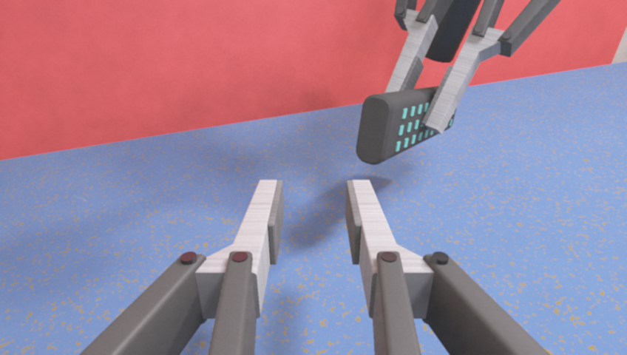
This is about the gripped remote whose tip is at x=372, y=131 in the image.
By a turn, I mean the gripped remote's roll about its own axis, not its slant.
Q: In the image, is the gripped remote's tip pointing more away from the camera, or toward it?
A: Toward

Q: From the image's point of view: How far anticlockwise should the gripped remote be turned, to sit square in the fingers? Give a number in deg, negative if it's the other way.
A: -8
